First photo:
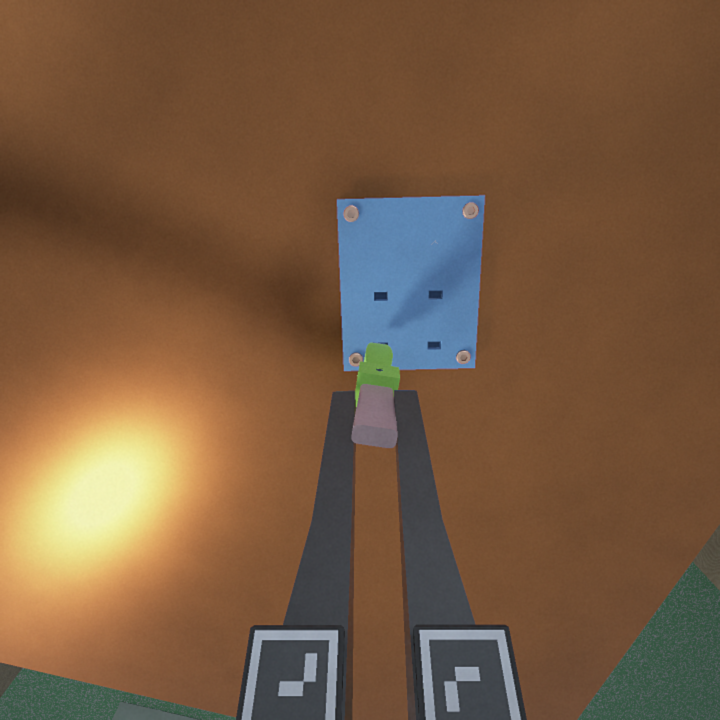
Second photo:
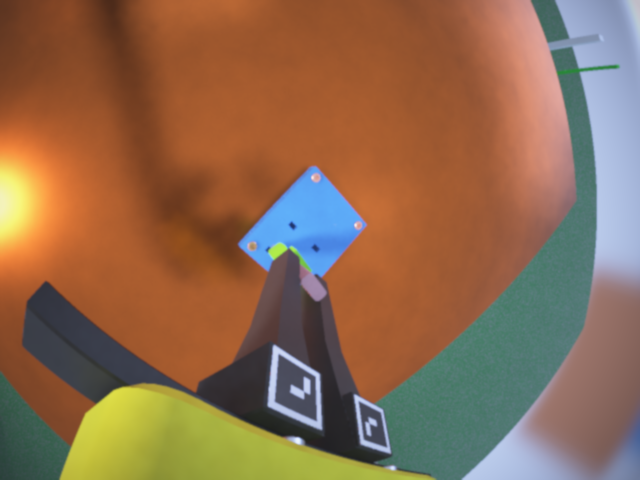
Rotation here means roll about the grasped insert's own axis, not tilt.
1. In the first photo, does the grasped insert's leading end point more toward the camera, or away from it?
away

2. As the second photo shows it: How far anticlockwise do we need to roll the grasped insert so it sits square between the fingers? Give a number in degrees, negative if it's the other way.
10
